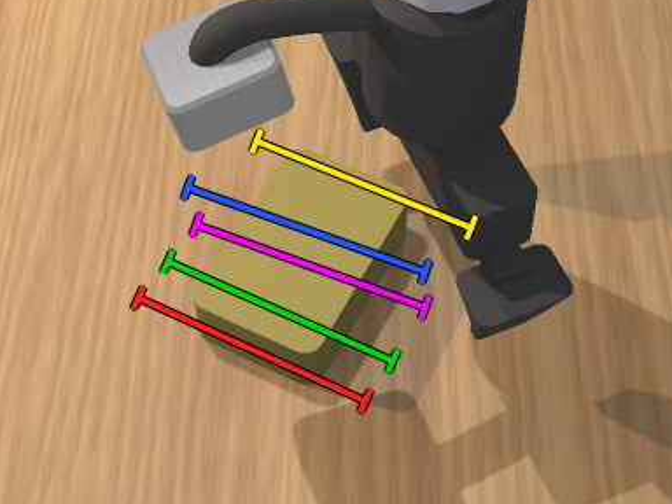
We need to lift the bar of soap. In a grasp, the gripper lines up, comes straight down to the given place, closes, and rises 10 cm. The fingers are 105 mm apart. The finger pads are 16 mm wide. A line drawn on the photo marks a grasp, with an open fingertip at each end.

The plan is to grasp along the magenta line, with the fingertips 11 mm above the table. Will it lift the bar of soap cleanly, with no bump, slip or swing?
Yes.
